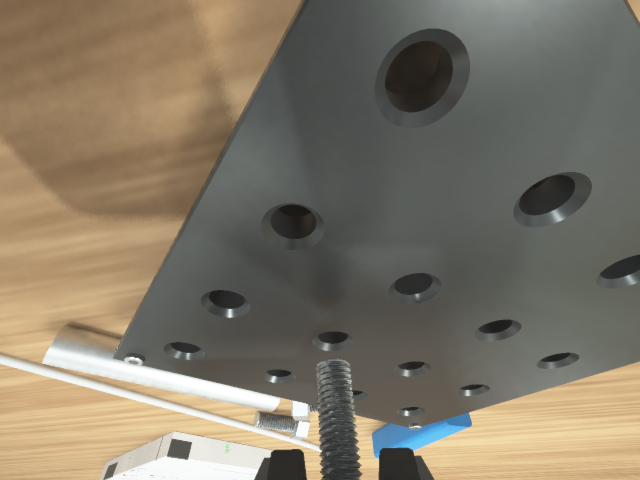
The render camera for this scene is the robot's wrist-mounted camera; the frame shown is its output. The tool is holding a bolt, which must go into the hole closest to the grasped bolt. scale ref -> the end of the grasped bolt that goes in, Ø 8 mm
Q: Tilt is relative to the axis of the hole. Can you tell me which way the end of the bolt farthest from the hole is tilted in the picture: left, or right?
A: Right
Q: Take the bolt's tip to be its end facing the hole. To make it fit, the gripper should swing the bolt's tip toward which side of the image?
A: Right
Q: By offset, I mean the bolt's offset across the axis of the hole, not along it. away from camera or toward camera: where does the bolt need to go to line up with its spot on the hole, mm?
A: away from camera, 8.8 mm
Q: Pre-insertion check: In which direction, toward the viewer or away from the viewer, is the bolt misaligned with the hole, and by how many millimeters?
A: Toward the viewer, 8.8 mm
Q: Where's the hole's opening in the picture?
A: [333, 341]
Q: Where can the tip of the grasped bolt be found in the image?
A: [332, 364]
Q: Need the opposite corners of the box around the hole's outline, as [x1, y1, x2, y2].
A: [317, 334, 348, 348]
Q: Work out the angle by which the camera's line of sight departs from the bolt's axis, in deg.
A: 67
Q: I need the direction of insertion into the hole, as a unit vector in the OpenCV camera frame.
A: [0.00, -0.71, 0.70]
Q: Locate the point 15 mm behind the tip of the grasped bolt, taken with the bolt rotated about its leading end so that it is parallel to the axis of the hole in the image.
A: [335, 440]
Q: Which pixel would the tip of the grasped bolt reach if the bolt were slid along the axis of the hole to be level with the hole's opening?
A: [331, 325]
